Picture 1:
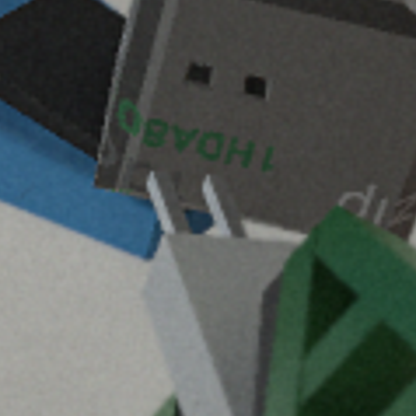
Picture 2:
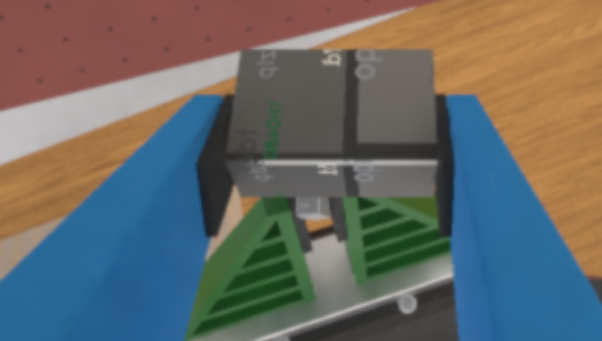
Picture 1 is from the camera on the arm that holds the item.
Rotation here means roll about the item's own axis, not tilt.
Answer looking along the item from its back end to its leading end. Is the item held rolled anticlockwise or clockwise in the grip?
Anticlockwise
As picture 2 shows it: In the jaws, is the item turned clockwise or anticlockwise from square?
Clockwise
